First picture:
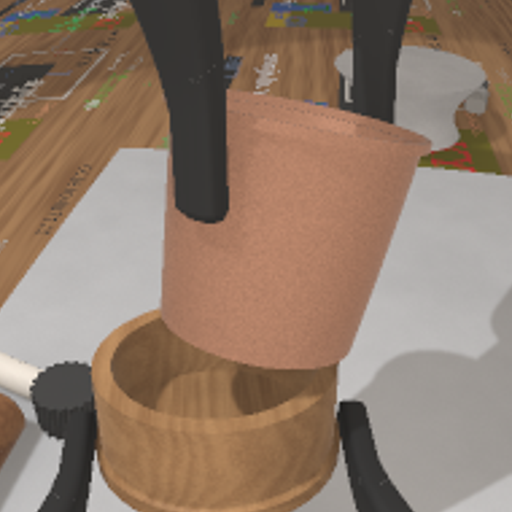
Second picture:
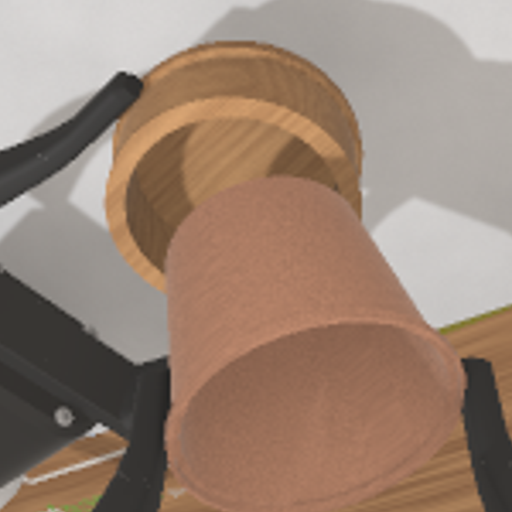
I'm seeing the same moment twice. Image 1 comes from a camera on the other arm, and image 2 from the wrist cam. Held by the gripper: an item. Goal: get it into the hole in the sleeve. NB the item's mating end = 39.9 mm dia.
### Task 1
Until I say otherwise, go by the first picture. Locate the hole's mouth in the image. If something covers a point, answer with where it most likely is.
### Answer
(214, 356)
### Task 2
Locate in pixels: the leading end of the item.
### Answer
(256, 323)
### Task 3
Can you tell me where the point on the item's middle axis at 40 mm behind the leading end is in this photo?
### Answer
(295, 131)
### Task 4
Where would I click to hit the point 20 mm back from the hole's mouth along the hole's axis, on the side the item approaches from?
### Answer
(210, 270)
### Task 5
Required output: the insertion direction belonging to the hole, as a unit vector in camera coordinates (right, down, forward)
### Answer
[0.05, 0.87, 0.49]
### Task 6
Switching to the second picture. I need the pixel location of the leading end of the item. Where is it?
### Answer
(265, 258)
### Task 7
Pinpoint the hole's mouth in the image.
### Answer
(232, 212)
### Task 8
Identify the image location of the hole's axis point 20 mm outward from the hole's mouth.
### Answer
(227, 274)
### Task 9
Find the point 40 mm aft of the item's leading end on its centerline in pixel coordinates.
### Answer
(314, 411)
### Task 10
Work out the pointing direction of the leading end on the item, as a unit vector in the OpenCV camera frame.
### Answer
[-0.22, -0.63, 0.75]
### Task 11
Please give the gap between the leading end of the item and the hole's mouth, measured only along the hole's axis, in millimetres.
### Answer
7.3 mm
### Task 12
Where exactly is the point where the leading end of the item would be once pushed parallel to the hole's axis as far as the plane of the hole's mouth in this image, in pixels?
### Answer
(266, 237)
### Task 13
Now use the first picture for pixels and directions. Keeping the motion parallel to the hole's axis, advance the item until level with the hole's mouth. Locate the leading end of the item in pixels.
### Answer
(257, 354)
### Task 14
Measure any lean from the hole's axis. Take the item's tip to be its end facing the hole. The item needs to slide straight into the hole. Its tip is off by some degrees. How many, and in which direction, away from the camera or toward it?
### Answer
7 degrees, toward the camera.
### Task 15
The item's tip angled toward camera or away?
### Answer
toward
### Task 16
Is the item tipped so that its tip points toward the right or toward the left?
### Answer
Its tip points toward the left.
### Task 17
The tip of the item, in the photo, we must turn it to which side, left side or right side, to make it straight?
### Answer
right
